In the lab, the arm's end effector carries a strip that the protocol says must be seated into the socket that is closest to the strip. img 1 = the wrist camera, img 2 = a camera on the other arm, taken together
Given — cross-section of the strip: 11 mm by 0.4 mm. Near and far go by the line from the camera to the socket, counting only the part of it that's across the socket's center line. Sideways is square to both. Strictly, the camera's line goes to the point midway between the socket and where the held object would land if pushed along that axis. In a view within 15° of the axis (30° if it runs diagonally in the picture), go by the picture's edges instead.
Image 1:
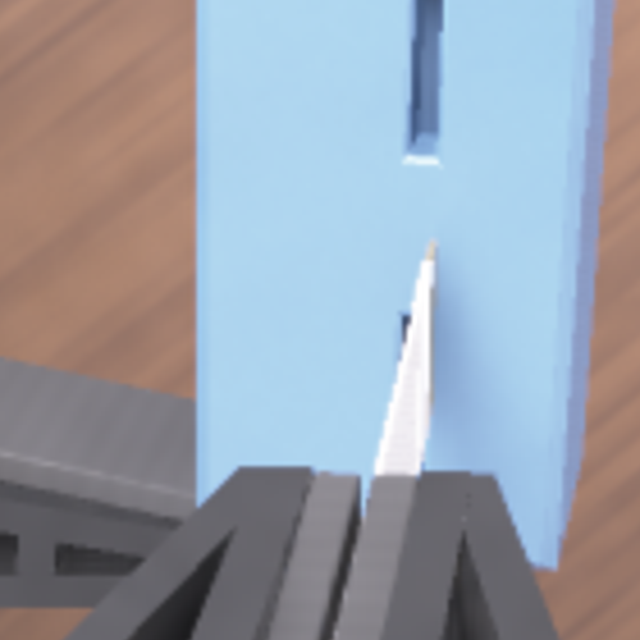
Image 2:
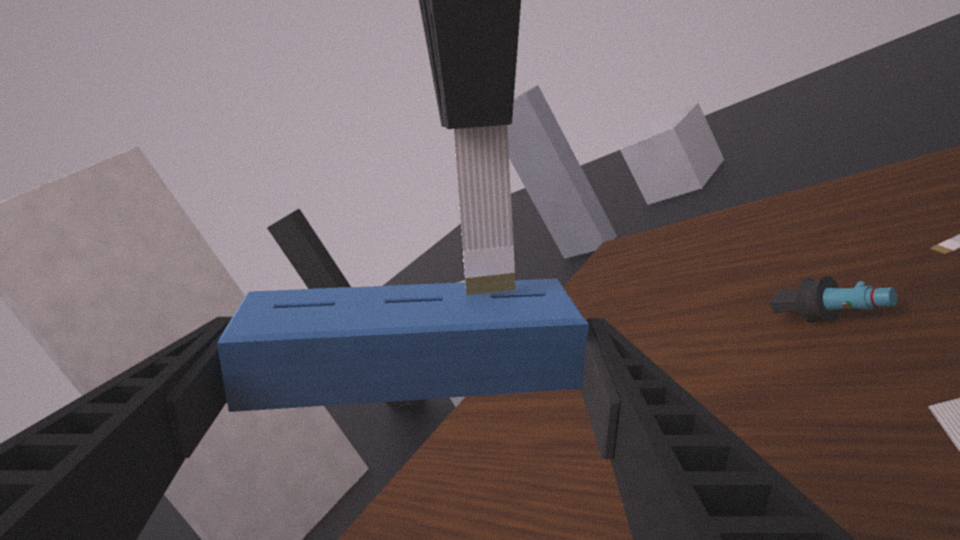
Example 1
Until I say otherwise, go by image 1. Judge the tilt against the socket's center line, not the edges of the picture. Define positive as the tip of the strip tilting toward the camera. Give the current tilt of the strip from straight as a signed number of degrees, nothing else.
-5
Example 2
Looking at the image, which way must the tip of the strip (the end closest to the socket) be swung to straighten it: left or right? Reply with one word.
right
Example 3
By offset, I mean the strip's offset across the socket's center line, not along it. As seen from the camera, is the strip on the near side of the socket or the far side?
near
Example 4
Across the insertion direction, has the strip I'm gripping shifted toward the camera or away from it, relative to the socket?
It has shifted toward the camera.
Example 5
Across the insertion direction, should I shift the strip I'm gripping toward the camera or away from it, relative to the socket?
I should shift it away from the camera.
